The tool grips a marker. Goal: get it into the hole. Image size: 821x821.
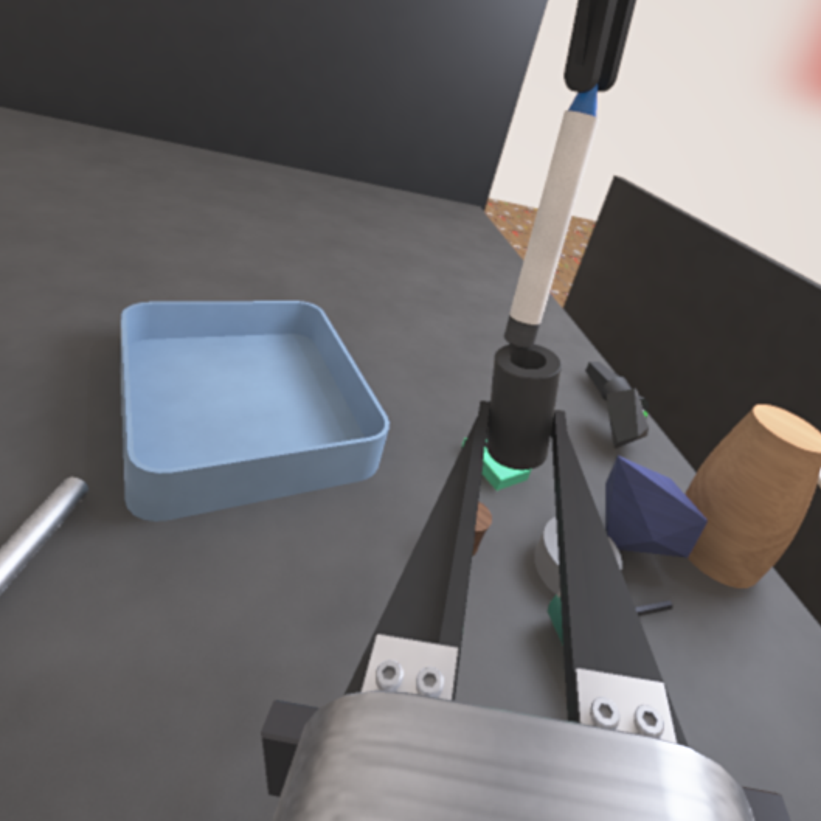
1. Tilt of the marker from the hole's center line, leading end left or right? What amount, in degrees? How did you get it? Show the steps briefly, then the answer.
Leading end at [518, 342]
50 mm back along its center line: [555, 208]
If it were straight, that would be at [533, 209]
The difference has a component of 22.0 px right
At about 3.04 px/mm, that's 22.0 / 3.04 = 7.2 mm
Its rear end leans asin(7.2 / 50) = 8° that way, so its leading end points left
So: 8 deg left
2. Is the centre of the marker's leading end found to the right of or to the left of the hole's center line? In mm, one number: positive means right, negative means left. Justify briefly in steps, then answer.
Leading end at [518, 342], hole at [527, 359]
Gap along the axis ≈ 1.5 mm
Pushed straight in, it lands at [517, 346]
Its miss has a component of 11.5 px left
Scale that way ≈ 2.83 px/mm
Offset = 11.5 / 2.83 = 4.1 mm
So: -4.1
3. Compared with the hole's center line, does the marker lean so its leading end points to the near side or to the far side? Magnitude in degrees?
9 deg to the near side
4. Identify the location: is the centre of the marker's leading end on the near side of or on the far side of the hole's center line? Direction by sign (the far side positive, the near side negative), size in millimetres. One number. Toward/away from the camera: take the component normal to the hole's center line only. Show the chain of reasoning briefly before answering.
Leading end at [518, 342], hole at [527, 359]
Gap along the axis ≈ 1.5 mm
Pushed straight in, it lands at [517, 346]
Its miss has a component of 11.7 px to the far side
Scale that way ≈ 1.44 px/mm
Offset = 11.7 / 1.44 = 8.1 mm
So: 8.1
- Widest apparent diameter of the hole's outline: 38 px
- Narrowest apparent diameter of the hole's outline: 20 px
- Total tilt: 12 deg
